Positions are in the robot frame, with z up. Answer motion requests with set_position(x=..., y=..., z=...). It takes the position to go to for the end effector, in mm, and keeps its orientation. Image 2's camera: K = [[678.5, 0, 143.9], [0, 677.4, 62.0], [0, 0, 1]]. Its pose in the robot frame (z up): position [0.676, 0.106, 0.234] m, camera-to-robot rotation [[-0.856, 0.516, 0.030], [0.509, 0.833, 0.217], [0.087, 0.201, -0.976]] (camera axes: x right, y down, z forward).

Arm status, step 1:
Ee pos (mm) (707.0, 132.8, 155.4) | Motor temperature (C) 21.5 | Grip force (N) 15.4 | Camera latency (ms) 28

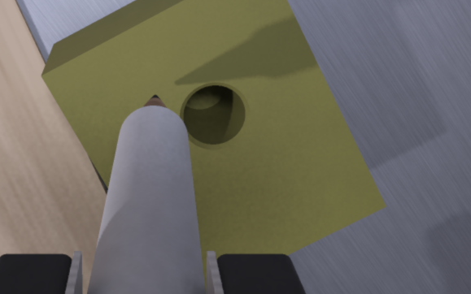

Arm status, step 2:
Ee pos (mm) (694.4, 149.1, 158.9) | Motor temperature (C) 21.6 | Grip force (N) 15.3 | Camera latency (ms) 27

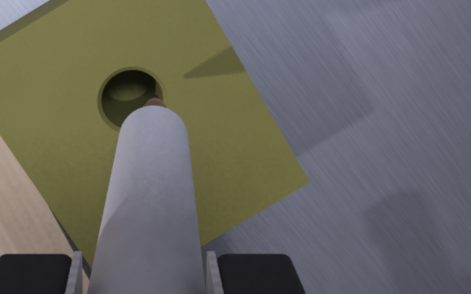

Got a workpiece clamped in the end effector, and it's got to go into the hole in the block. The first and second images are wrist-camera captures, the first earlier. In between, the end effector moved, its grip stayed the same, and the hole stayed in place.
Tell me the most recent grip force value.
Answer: 15.3 N

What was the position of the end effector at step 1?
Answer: (707.0, 132.8, 155.4)
